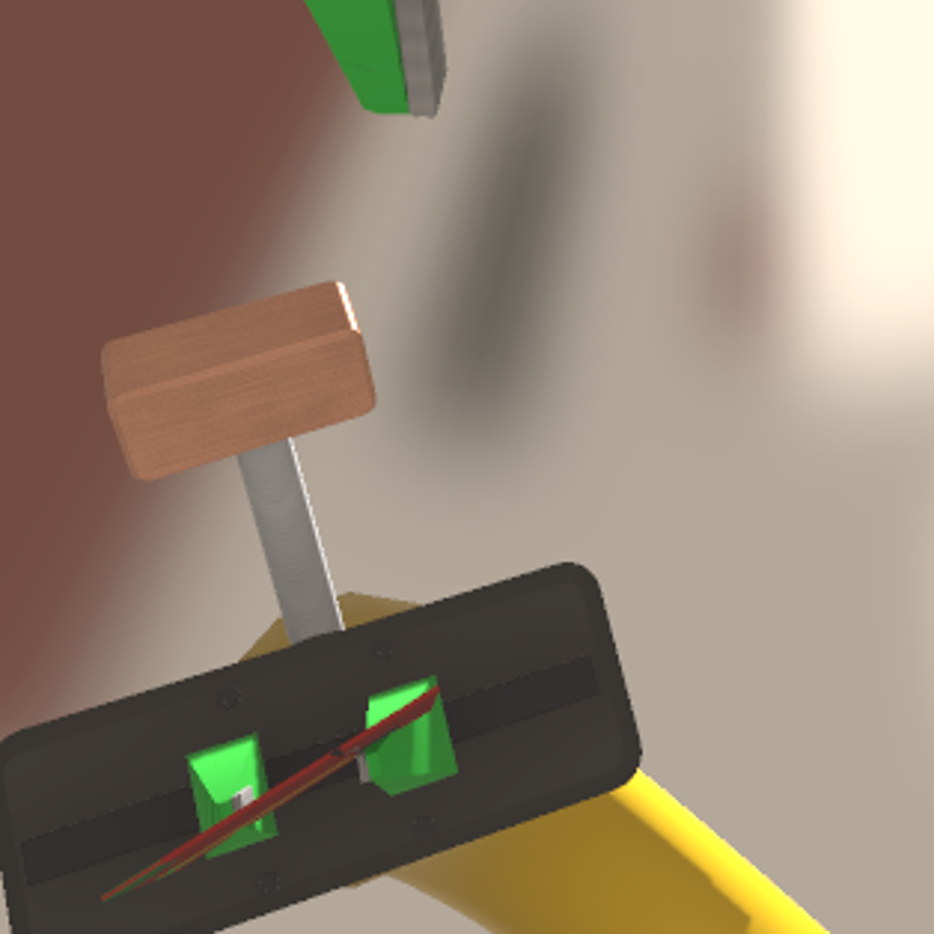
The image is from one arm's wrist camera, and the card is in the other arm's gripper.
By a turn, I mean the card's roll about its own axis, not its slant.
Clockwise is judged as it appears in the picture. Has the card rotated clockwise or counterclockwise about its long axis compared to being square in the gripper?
counterclockwise
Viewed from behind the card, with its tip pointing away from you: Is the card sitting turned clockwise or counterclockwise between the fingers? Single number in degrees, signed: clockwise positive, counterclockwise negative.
14.8
